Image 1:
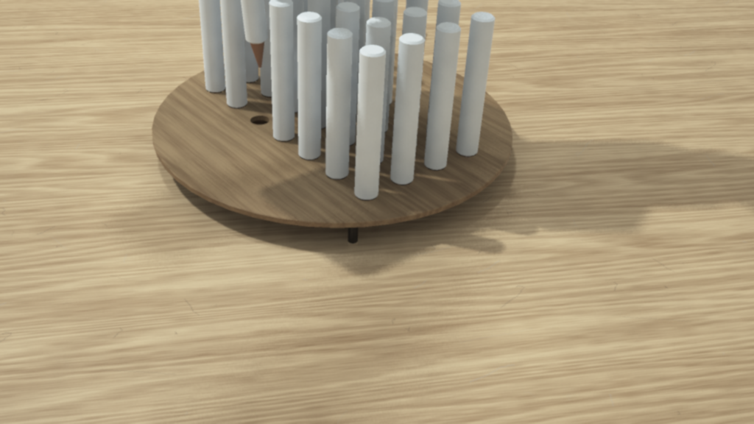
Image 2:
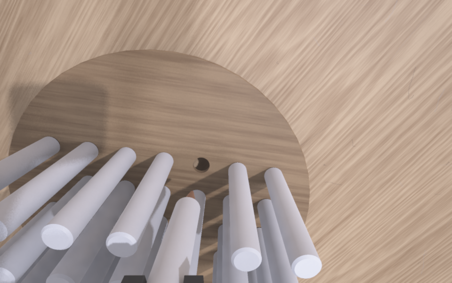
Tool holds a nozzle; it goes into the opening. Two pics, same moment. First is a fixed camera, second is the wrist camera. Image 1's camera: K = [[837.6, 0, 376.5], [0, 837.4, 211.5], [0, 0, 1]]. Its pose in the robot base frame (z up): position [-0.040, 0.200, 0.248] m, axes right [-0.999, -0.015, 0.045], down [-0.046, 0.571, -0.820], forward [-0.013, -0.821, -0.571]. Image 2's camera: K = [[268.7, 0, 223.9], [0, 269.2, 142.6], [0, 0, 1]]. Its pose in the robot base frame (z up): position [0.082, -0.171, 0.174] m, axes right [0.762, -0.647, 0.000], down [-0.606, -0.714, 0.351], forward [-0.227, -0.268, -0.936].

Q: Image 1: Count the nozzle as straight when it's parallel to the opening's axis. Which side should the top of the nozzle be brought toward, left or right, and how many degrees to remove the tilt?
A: Right, 4°

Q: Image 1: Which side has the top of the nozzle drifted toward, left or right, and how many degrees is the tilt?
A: Left, 4°

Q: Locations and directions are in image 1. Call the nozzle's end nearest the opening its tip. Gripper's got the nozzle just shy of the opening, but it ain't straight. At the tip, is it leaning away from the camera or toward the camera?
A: Away

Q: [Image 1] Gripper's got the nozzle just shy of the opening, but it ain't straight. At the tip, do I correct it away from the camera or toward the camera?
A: Toward

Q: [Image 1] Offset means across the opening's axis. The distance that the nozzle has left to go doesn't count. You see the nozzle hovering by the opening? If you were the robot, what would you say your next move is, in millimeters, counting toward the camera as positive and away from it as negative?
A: -1.7 mm

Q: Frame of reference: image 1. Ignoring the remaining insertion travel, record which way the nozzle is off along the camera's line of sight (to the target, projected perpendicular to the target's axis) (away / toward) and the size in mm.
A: Toward, 1.7 mm
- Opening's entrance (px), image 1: (259, 120)
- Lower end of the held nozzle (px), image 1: (260, 66)
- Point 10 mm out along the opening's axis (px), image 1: (259, 104)
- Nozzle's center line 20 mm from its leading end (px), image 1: (256, 33)
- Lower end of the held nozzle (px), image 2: (192, 192)
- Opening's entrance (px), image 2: (201, 165)
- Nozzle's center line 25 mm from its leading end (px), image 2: (185, 217)
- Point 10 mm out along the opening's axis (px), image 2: (199, 172)
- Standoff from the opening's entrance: 33.6 mm
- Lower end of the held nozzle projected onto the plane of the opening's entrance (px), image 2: (197, 165)
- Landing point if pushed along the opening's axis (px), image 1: (262, 121)
